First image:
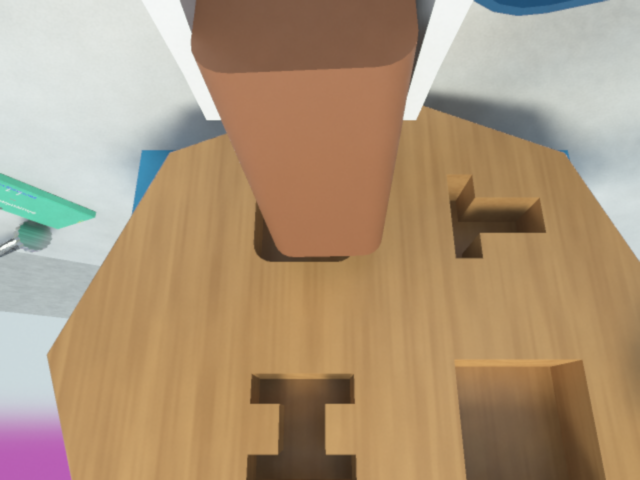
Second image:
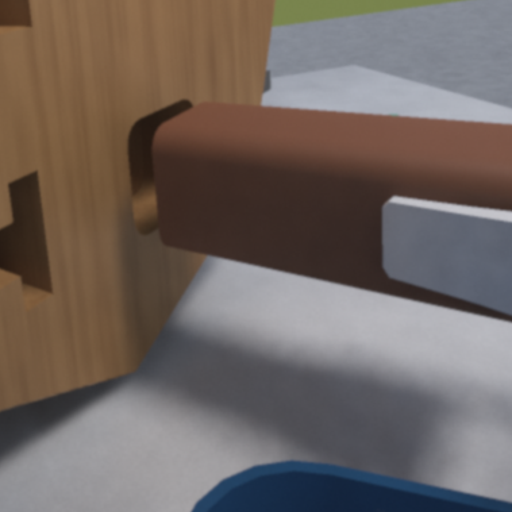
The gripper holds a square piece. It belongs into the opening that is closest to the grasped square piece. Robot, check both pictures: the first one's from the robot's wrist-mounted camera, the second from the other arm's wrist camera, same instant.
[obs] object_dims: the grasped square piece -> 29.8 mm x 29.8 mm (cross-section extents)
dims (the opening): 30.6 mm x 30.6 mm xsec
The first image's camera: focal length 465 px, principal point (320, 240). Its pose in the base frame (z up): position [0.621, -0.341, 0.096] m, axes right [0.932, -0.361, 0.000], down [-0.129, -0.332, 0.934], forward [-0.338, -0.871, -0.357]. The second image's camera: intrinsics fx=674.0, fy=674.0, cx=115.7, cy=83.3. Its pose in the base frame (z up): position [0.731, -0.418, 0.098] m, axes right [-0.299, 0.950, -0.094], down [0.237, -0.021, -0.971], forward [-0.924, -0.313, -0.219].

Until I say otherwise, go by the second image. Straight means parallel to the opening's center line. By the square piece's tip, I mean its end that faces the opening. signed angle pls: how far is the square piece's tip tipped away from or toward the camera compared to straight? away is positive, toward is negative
-3°

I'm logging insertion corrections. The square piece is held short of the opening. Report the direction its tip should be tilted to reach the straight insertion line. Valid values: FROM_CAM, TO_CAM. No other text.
FROM_CAM

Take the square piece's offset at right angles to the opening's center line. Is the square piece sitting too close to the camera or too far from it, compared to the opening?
Too close

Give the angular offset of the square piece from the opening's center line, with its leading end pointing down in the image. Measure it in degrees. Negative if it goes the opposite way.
2

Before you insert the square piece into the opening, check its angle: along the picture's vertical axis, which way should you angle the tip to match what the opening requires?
Up
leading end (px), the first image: (327, 206)
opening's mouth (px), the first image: (304, 214)
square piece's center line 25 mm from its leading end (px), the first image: (322, 161)
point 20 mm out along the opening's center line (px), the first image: (302, 184)
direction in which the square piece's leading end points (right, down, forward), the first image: [0.06, 0.35, 0.93]
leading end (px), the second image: (188, 171)
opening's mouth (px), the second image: (166, 165)
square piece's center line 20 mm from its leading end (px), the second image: (266, 182)
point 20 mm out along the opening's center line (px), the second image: (234, 176)
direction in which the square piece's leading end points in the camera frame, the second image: [-0.81, -0.05, 0.58]
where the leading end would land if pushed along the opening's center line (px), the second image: (150, 164)
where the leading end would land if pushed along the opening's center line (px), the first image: (327, 222)
